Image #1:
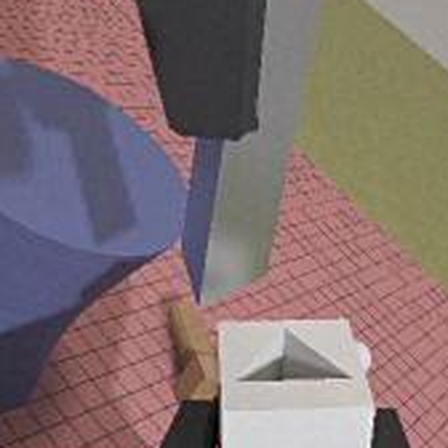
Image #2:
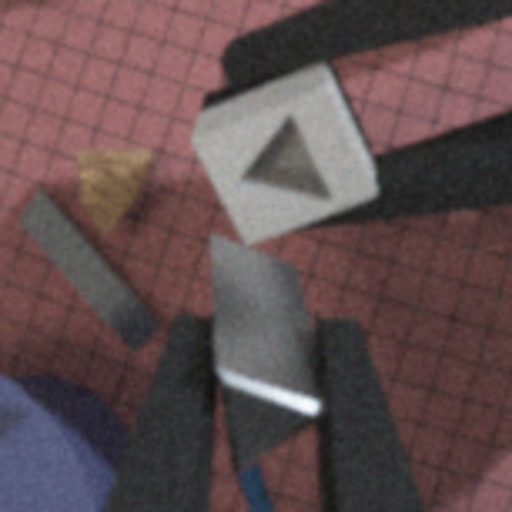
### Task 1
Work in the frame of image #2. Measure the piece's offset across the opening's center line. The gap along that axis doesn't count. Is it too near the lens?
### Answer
No
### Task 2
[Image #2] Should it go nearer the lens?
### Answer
Yes
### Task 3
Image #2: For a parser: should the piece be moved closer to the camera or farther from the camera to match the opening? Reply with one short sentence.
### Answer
It should be moved closer to the camera.
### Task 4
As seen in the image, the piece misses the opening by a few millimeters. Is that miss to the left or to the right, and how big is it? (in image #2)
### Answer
To the left, 5.4 mm
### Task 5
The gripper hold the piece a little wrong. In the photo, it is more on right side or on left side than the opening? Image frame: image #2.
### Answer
Left side
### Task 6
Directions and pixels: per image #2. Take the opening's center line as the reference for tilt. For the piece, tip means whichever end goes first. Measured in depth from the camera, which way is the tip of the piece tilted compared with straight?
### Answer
Away from the camera
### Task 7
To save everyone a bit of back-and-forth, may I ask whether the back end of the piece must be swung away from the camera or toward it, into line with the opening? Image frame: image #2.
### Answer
Away
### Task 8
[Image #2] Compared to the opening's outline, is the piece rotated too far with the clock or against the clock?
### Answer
against
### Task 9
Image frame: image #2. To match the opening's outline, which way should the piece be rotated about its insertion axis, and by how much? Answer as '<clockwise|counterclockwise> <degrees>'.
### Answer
clockwise 42
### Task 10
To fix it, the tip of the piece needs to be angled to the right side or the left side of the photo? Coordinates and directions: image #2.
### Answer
It needs to be angled to the right side.
